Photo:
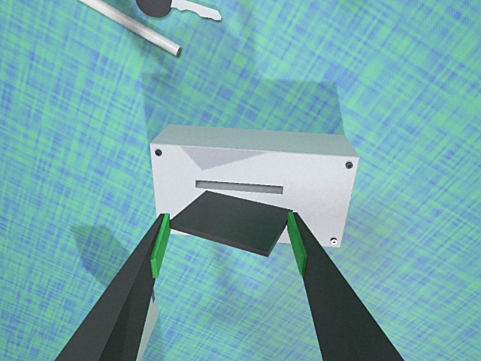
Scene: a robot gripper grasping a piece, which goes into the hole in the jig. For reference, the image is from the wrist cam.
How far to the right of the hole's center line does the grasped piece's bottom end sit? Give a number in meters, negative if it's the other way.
0.0065
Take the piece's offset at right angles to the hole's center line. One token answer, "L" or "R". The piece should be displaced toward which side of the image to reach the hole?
L
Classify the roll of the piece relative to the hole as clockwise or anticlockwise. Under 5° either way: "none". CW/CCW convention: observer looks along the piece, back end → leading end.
none
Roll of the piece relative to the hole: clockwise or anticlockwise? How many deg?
anticlockwise, 1.4°
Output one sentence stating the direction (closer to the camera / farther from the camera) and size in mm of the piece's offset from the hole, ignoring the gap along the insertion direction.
The piece is 2.4 mm closer to the camera.
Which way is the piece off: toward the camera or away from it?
Toward the camera, 2.4 mm.
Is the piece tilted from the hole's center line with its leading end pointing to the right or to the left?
right
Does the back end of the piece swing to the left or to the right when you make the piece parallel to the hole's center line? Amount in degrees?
right, 19.3°
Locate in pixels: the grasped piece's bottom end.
x=247, y=202
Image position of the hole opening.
x=238, y=187
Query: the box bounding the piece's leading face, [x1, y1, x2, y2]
[206, 189, 293, 215]
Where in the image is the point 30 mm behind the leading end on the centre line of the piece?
x=223, y=228
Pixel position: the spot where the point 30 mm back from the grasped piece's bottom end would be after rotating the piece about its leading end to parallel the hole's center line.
x=243, y=231
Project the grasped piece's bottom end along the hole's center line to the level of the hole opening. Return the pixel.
x=249, y=185
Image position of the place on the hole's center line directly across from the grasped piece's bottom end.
x=235, y=203
